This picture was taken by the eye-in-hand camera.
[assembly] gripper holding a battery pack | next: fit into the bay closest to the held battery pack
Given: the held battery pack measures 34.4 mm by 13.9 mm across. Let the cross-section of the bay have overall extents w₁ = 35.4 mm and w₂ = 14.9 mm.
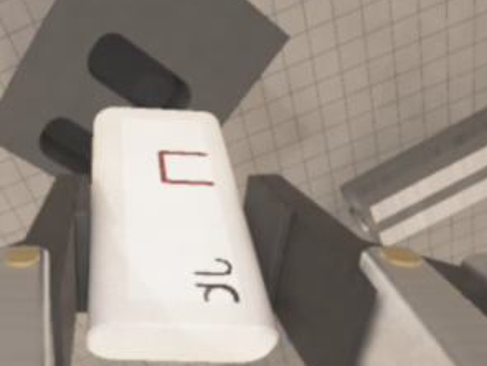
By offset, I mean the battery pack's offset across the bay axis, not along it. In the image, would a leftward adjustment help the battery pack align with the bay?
Yes
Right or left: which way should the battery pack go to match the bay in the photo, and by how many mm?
Left, 1 mm
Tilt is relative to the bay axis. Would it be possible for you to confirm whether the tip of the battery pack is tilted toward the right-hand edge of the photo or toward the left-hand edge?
It is tilted toward the right-hand edge.
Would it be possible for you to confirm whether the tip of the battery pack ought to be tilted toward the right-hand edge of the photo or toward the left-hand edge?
It ought to be tilted toward the left-hand edge.
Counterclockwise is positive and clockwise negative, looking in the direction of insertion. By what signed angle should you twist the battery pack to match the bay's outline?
-31°
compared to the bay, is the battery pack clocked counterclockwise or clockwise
counterclockwise
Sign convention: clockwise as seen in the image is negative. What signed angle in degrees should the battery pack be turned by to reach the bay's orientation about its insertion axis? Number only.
-31
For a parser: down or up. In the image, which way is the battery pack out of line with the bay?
down
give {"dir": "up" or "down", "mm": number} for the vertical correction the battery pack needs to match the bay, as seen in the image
{"dir": "up", "mm": 10}
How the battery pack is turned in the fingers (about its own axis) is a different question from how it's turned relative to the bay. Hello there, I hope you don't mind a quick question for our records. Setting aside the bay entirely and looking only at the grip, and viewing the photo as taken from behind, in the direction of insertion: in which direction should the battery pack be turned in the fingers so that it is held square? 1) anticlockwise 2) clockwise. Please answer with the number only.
1
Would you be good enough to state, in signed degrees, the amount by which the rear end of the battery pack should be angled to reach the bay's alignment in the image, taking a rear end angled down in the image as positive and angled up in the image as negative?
-21°
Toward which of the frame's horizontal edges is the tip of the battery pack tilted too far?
Toward the top edge
